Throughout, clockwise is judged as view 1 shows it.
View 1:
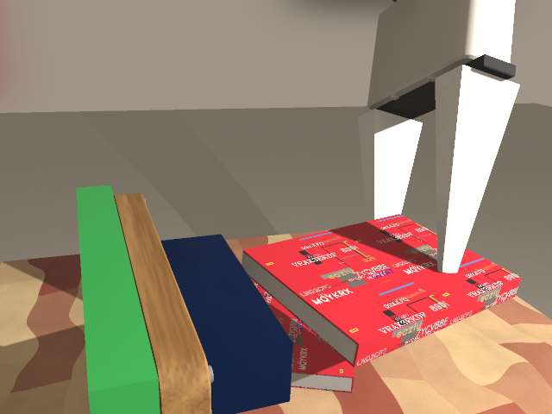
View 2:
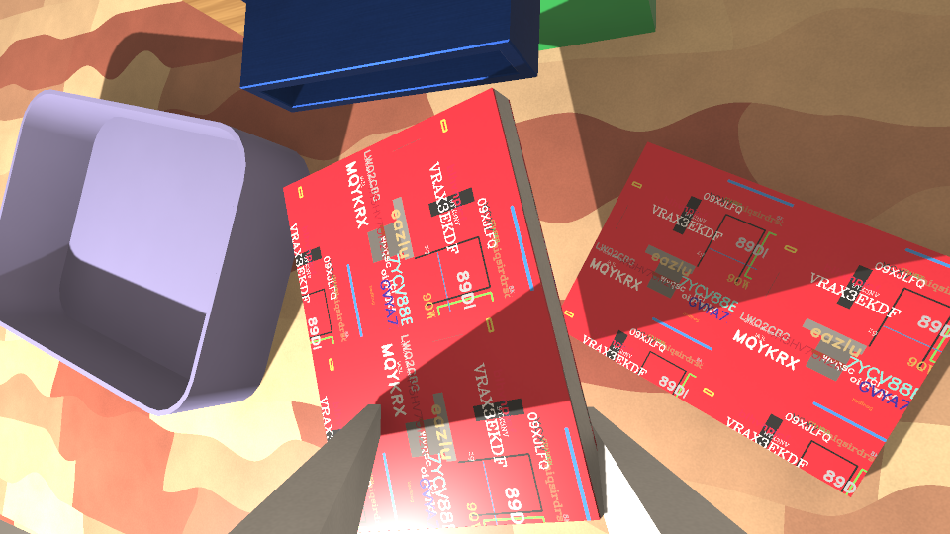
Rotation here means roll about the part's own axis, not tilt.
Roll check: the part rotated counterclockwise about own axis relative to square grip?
No
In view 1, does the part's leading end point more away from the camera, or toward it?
Toward
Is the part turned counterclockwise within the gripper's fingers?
No
